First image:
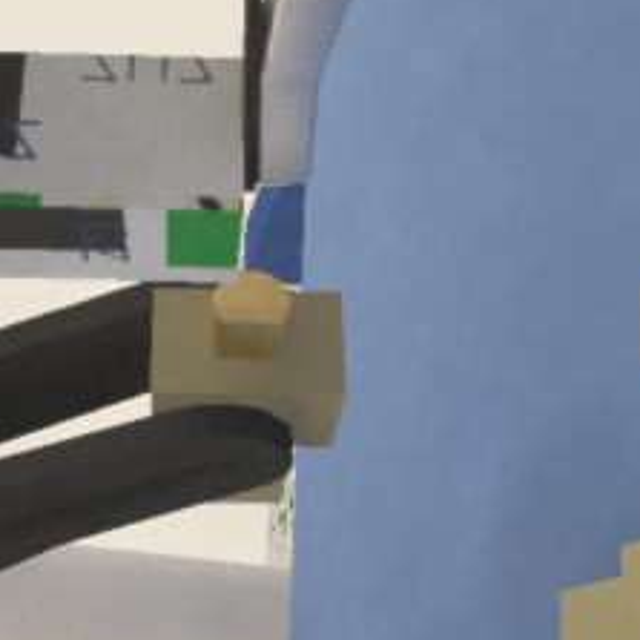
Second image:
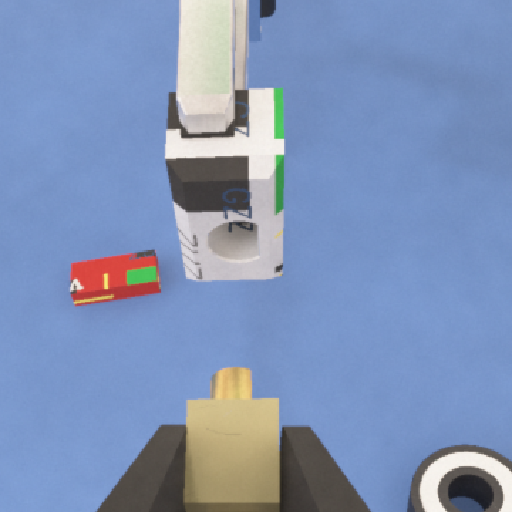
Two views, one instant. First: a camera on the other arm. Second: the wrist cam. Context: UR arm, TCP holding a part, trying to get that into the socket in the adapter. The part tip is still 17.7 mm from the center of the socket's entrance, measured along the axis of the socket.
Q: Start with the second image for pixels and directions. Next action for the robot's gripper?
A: Move the part 16.2 mm toward the camera. Then slide it straight in.
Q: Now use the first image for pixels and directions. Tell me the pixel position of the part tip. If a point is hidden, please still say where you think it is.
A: [252, 303]
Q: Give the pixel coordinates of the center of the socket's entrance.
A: [110, 229]
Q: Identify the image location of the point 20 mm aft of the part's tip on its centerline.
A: [244, 373]
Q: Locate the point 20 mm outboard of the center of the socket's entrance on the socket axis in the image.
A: [117, 316]
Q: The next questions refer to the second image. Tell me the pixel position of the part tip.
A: [236, 378]
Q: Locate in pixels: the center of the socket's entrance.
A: [238, 242]
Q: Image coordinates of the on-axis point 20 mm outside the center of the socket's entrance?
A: [238, 344]
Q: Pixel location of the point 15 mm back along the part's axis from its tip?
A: [235, 455]
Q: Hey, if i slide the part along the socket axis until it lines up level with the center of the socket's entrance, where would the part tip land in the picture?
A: [237, 296]
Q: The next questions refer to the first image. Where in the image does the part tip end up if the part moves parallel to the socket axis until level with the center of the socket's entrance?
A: [262, 224]
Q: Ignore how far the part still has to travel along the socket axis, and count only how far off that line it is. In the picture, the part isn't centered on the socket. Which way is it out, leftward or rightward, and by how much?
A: Rightward, 16.1 mm
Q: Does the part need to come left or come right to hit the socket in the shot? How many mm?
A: Left, 16.1 mm
